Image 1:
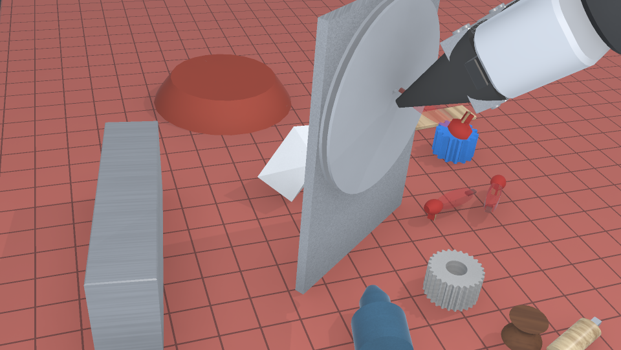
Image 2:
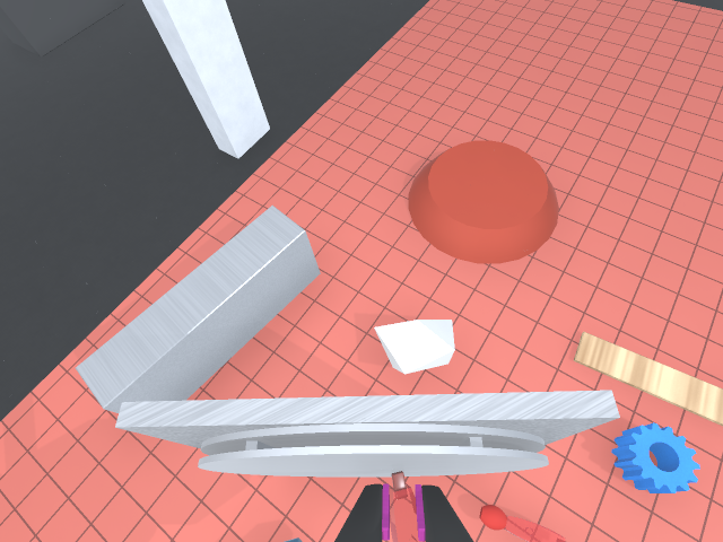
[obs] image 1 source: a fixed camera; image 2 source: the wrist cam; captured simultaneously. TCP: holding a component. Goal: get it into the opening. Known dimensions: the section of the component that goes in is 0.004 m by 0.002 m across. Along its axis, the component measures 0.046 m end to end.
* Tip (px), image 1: (399, 89)
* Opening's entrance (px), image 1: (394, 91)
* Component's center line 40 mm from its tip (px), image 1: (461, 129)
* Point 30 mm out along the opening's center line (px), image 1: (443, 110)
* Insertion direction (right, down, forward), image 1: [-0.81, -0.38, 0.45]
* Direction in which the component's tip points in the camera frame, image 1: [-0.81, -0.57, 0.15]
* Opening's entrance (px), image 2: (386, 468)
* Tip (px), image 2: (397, 472)
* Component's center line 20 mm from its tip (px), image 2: (408, 538)
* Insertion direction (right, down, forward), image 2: [-0.01, -0.87, 0.50]
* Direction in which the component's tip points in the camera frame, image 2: [-0.16, -0.97, 0.19]
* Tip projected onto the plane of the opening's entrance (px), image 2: (397, 468)
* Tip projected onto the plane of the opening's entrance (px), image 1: (397, 88)
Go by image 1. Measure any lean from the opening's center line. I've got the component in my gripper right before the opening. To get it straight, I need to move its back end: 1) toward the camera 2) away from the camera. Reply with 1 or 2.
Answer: 1
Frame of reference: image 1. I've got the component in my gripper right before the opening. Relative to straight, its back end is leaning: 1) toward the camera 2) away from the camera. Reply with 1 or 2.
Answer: 2
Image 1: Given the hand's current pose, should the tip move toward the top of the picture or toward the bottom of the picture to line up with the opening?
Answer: Down
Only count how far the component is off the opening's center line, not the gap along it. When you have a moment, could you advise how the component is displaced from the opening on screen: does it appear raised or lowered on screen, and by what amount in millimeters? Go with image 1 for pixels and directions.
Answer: Raised, 2.2 mm
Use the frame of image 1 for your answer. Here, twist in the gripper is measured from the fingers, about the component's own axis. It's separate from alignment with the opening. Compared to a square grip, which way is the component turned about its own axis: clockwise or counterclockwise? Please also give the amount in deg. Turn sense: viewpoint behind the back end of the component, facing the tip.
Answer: Unclear from this view: probably between 26.0° clockwise and 5.0° counterclockwise. A closer look or another angle would help.
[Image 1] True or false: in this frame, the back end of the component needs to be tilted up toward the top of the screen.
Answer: True
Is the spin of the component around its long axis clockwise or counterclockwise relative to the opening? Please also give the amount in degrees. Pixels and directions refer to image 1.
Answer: Can't tell exactly from this view: probably between 36.0° clockwise and 4.0° clockwise. I'd look again from closer, or from another side.
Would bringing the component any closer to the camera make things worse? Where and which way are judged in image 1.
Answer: No
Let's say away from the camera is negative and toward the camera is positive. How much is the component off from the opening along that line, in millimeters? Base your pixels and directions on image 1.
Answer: -2.8 mm
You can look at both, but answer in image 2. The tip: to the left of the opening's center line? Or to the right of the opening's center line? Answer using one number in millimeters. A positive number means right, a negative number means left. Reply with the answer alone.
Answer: 3.5
